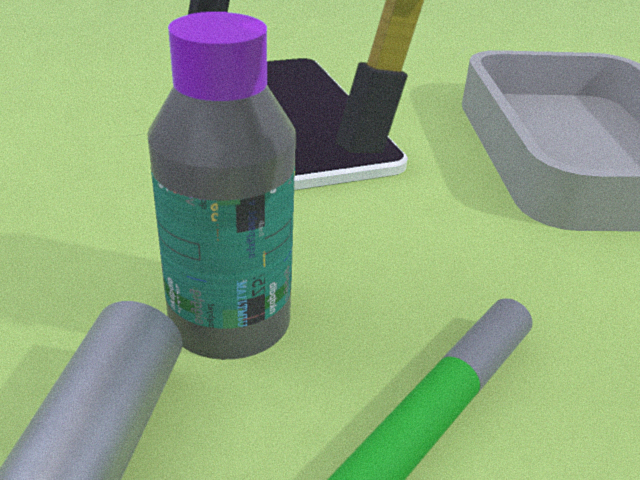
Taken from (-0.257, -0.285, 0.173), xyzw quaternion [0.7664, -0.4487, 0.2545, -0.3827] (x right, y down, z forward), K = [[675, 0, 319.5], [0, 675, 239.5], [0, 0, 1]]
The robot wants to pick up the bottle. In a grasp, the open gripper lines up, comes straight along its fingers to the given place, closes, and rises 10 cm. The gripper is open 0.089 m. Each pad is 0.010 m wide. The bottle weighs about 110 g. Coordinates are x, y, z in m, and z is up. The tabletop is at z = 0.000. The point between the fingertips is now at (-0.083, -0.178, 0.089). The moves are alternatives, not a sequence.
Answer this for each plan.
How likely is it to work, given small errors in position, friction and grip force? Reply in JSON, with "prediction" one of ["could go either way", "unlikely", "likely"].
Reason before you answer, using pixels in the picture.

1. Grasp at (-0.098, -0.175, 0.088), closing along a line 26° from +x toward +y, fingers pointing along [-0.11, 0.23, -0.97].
Open fingertips: (208, 174) and (250, 50)
Their height above the table: 0.088 m
Way in: clear.
The fingers overlap it by 0.024 m from their tips.
Width at the pads: 0.031 m
Once gripped, the pads press on it about 30° from head-on.
Weight: about 110 g
Center of mass: (225, 210)
The pads can hold that.
Answer: {"prediction": "likely"}

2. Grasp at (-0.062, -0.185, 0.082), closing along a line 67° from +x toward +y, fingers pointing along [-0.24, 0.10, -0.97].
Open fingertips: (244, 48) and (408, 136)
Their height above the table: 0.082 m
Way in: clear.
Between the pads: nothing. They close 0.020 m to the side of it.
Answer: {"prediction": "unlikely"}
